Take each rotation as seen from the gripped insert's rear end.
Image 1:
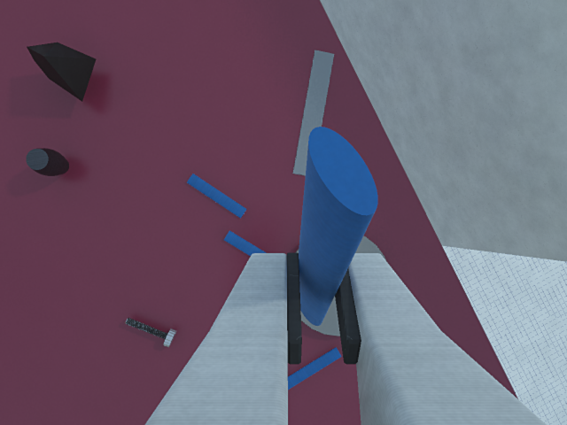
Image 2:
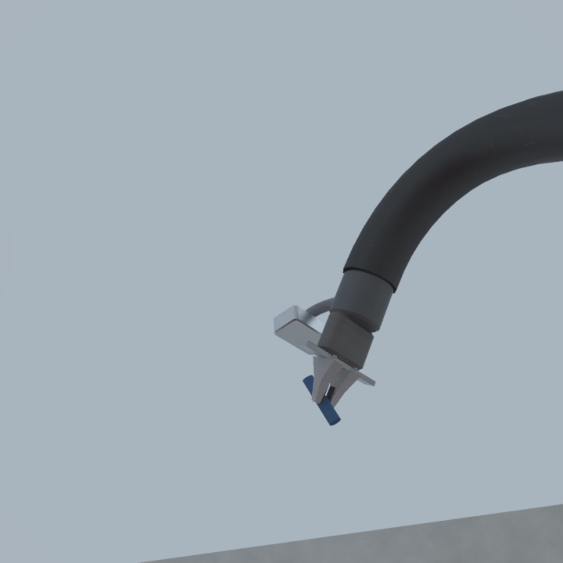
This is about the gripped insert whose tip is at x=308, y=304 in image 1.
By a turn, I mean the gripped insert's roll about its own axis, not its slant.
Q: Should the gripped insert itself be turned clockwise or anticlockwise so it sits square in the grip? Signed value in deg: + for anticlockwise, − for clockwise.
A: -26.1
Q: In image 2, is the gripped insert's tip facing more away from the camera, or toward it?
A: Toward
